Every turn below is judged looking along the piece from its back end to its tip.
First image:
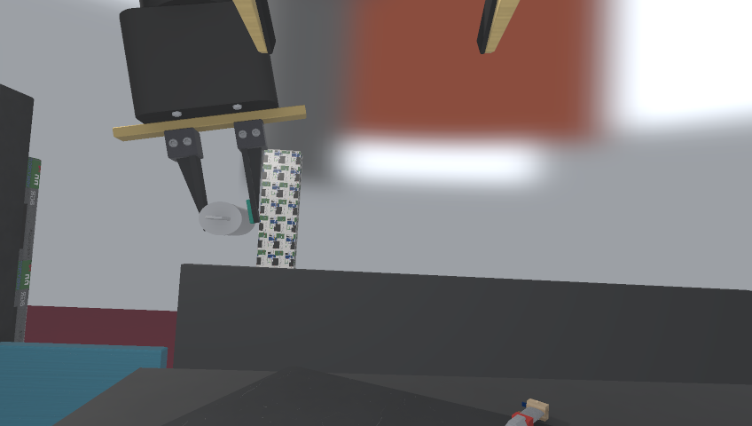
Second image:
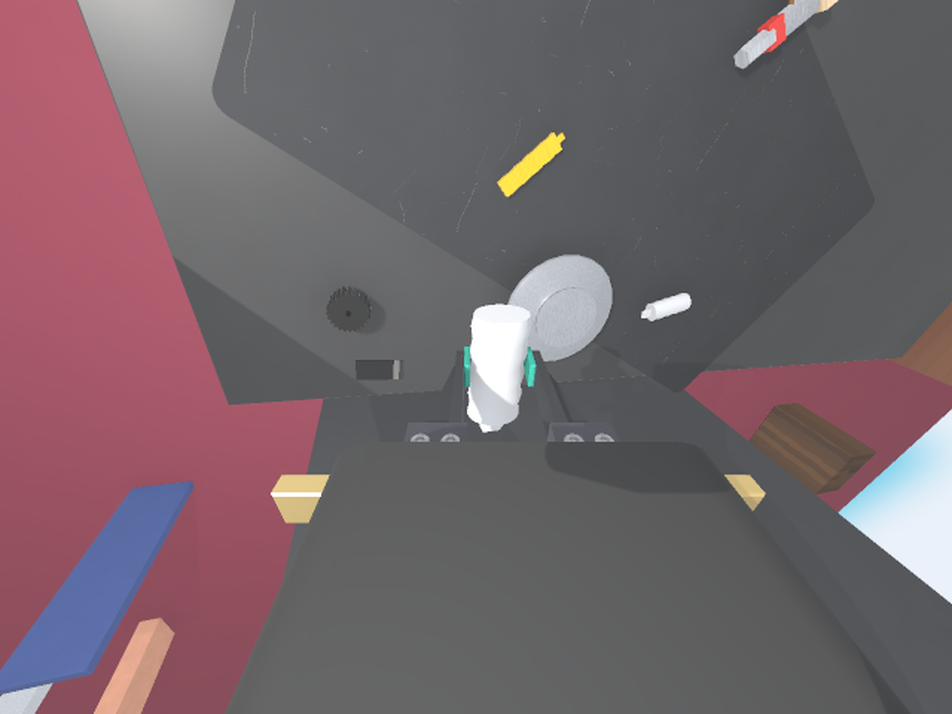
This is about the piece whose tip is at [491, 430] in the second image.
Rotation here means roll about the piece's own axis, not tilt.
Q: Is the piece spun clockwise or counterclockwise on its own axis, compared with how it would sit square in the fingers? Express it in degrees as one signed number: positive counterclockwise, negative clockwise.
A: +13

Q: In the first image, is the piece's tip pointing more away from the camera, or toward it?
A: toward
